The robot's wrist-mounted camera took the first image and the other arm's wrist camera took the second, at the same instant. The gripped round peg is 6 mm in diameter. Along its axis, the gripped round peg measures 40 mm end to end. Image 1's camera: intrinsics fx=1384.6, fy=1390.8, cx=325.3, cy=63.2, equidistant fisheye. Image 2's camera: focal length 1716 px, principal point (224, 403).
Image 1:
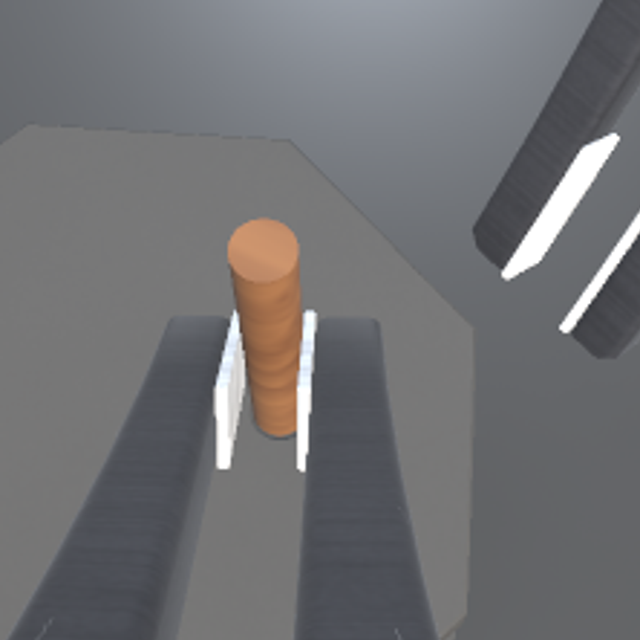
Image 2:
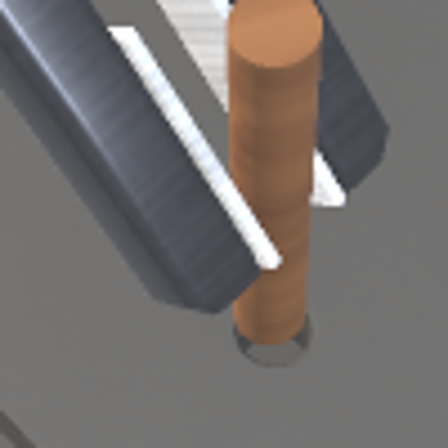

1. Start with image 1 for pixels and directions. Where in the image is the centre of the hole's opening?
(280, 409)

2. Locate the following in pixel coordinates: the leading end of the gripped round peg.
(280, 409)

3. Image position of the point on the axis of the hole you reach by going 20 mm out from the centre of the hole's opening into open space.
(272, 345)

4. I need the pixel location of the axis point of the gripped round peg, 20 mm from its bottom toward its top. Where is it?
(272, 340)

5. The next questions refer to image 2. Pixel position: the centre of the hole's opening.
(275, 329)

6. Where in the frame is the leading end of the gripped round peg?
(269, 313)

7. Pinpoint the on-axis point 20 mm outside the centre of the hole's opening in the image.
(275, 206)

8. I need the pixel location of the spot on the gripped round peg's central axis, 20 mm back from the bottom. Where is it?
(271, 189)

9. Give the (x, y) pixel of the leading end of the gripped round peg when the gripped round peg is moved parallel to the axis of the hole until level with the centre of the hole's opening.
(269, 324)

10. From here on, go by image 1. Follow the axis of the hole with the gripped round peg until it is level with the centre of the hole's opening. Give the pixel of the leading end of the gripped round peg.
(280, 415)

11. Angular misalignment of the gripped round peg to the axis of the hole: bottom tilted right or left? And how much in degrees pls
0°

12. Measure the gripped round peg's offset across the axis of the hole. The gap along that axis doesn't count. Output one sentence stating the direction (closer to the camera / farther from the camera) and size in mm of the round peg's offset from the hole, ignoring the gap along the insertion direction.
The round peg is 1 mm closer to the camera.

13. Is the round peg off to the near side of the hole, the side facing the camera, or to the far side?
near

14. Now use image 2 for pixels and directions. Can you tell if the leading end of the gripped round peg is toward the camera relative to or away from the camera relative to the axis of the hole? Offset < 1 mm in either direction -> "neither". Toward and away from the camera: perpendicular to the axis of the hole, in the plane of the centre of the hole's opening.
neither
